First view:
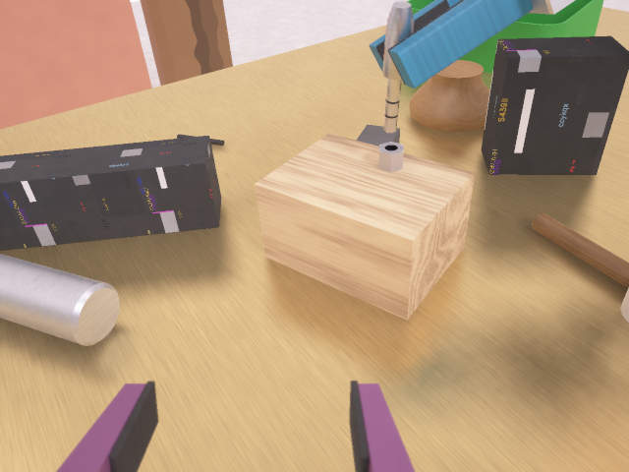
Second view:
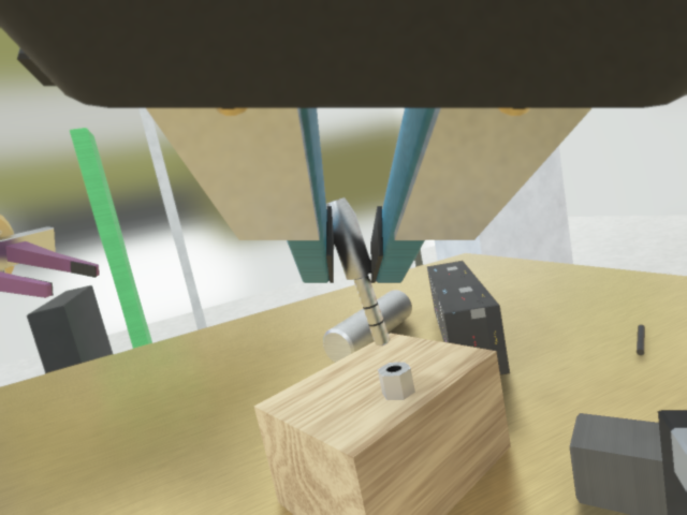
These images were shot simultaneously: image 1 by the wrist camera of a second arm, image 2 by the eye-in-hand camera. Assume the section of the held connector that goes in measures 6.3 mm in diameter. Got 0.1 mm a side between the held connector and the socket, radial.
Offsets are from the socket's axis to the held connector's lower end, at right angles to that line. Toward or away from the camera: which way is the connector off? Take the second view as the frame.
Away from the camera
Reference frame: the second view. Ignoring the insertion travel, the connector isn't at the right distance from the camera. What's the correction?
Bring it closer to the camera.
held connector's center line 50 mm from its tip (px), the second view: (343, 226)
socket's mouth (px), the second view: (393, 368)
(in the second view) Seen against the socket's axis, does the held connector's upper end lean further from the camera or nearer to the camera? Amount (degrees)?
nearer, 1°
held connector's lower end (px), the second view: (383, 343)
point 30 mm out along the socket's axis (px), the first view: (393, 90)
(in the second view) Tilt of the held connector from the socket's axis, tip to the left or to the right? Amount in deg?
right, 7°
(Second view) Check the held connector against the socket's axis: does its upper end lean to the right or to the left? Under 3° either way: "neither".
left
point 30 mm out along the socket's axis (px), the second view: (380, 297)
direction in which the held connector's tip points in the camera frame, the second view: [0.32, 0.93, 0.16]
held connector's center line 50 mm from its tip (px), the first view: (399, 29)
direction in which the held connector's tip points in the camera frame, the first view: [0.02, 0.72, 0.69]
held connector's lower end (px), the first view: (389, 131)
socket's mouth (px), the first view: (391, 147)
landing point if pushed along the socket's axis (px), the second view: (388, 368)
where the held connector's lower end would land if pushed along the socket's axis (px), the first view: (389, 150)
